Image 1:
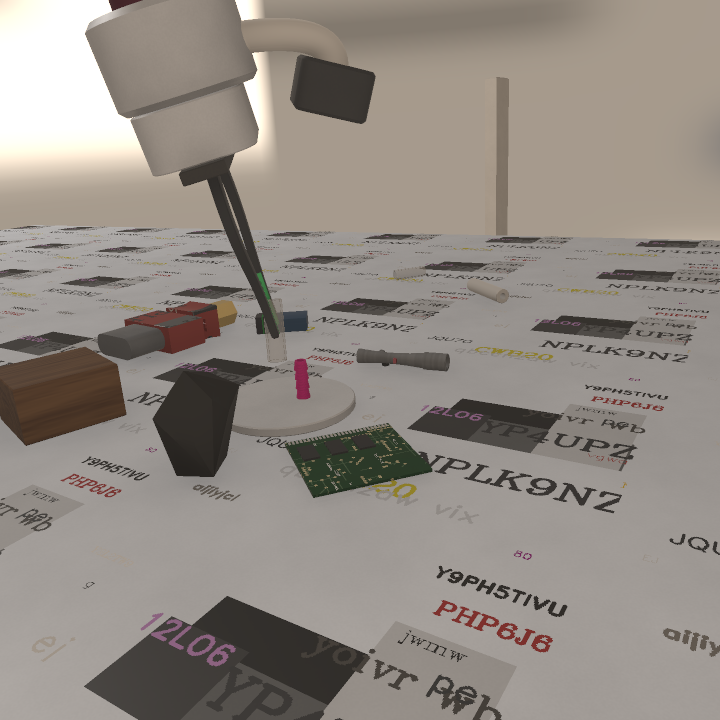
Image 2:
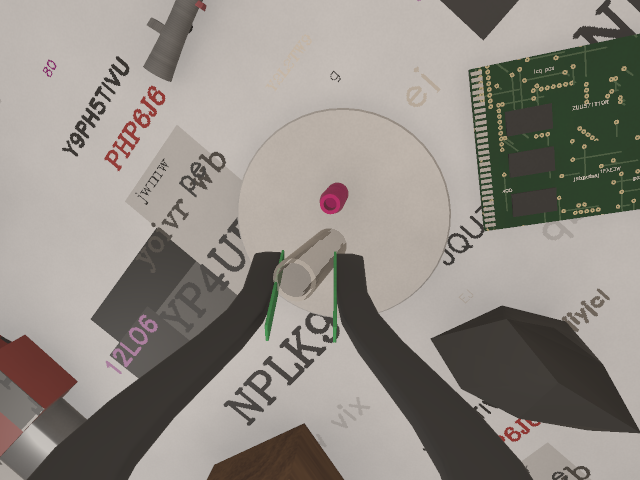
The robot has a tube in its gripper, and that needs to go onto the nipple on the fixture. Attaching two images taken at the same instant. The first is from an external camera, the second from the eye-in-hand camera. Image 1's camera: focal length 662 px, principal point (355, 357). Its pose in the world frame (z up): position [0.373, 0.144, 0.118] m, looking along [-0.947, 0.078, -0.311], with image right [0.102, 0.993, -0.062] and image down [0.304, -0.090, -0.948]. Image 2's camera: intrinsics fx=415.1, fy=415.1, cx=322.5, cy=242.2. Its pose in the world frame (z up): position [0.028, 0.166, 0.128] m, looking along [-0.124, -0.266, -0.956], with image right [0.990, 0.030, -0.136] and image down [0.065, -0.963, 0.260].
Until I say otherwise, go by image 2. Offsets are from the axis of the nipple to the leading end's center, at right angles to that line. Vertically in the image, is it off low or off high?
Low
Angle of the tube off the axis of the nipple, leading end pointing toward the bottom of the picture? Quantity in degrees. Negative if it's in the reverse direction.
1
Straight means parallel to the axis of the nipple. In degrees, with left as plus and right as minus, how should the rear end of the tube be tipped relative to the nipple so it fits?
-8°
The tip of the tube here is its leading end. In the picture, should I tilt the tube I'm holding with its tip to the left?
Yes
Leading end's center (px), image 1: (277, 360)
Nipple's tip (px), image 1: (300, 360)
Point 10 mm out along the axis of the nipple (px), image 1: (298, 343)
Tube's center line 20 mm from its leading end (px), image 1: (274, 325)
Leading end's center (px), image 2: (330, 244)
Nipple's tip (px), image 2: (330, 204)
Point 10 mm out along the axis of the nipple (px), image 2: (325, 210)
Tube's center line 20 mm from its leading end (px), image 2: (311, 262)
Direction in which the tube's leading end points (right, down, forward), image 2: [0.26, -0.24, 0.93]
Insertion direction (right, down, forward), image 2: [0.14, -0.26, 0.96]
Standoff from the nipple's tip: 1 mm
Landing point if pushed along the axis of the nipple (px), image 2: (330, 243)
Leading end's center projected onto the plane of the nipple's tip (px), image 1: (277, 362)
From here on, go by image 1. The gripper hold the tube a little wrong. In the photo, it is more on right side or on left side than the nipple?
Left side
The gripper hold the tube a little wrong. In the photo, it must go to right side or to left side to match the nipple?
Right side
